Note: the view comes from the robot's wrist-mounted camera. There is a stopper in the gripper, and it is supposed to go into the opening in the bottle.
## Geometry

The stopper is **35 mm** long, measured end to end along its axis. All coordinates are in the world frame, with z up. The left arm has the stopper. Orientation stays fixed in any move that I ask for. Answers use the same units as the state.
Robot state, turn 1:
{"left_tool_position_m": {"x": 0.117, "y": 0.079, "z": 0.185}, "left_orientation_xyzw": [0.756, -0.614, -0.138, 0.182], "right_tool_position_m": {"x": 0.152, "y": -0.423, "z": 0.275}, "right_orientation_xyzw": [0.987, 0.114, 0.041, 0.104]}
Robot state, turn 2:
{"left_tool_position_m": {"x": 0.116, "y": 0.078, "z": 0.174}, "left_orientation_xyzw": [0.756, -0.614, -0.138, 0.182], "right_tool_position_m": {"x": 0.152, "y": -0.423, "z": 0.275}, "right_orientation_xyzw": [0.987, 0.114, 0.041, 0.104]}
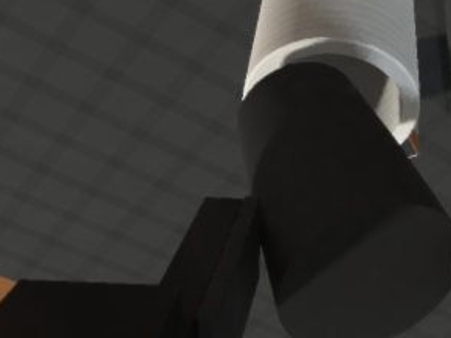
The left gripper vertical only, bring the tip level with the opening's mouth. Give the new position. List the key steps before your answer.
Now at {"x": 0.116, "y": 0.078, "z": 0.174}
Move by {"x": 0.000, "y": 0.000, "z": -0.004}
x: 0.116 + 0.000 = 0.116
y: 0.078 + 0.000 = 0.078
z: 0.174 - 0.004 = 0.170
So: {"x": 0.116, "y": 0.078, "z": 0.170}
